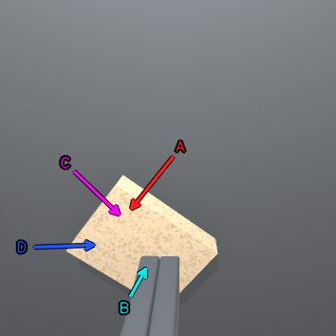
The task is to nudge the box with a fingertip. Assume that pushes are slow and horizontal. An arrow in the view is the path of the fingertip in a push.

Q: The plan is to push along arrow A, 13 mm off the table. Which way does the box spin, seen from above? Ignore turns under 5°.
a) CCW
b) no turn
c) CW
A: a
